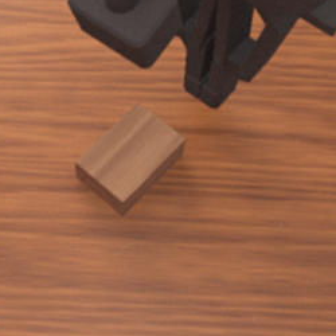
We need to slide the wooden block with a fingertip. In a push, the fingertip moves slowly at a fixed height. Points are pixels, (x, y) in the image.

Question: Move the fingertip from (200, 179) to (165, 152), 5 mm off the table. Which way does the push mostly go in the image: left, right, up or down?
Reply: left

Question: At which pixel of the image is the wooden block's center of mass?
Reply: (130, 158)

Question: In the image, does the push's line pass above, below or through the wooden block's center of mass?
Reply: Above it

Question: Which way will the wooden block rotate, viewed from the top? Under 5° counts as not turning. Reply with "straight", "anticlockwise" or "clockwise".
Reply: anticlockwise
